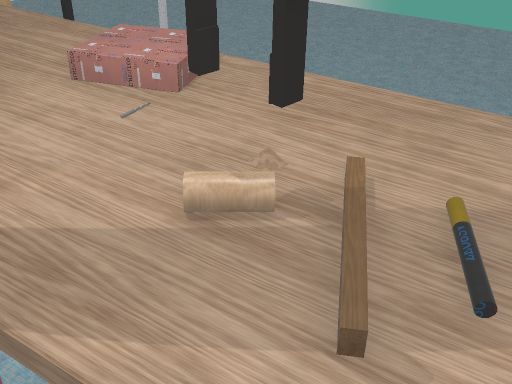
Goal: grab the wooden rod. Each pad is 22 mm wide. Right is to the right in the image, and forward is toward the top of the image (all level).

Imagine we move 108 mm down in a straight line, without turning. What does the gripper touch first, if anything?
The wooden rod
